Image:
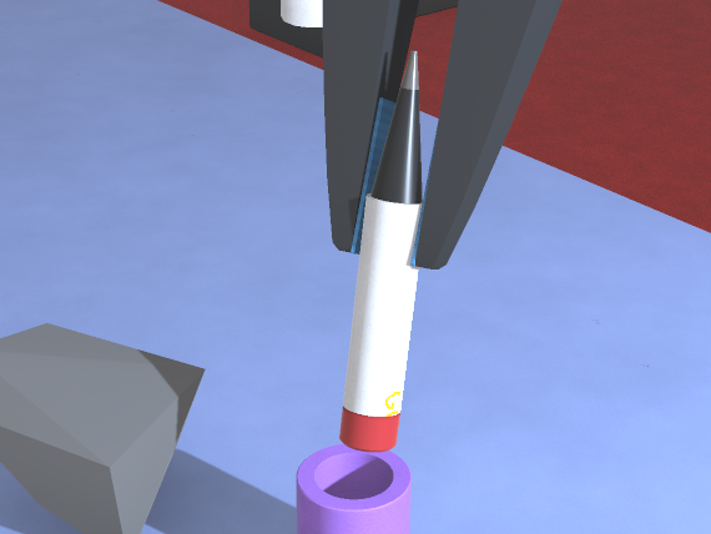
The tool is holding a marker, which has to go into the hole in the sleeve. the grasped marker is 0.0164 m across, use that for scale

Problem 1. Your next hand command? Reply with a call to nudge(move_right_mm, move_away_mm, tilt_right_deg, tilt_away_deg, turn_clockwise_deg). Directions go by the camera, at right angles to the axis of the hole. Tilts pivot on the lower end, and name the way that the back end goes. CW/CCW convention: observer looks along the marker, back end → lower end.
nudge(-3.7, 1.5, -6, -15, 0)

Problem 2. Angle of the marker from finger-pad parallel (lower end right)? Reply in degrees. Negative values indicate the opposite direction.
1
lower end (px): (367, 443)
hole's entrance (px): (354, 475)
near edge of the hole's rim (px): (353, 499)
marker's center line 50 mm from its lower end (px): (387, 272)
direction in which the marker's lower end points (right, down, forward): [-0.13, 0.95, 0.29]
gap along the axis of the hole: 12.3 mm
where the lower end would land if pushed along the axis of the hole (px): (366, 478)
